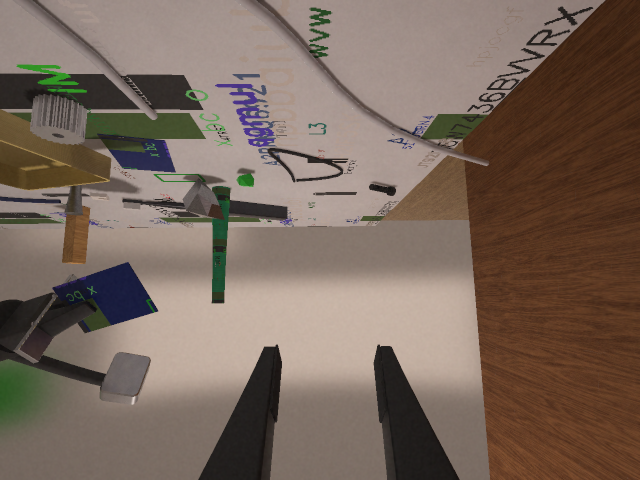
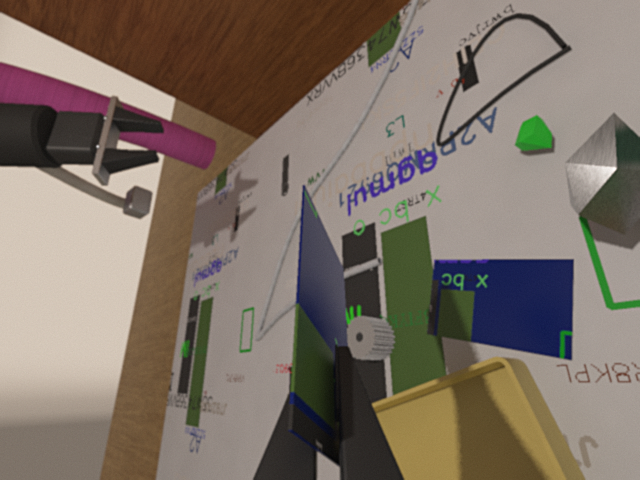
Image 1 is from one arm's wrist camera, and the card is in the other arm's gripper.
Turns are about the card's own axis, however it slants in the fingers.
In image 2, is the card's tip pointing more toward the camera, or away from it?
away

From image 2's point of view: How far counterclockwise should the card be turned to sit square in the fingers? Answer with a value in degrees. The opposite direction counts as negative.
-18

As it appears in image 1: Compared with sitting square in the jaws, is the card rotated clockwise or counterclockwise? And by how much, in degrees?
clockwise, 18°

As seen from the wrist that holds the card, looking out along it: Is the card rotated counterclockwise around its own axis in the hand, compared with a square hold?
yes
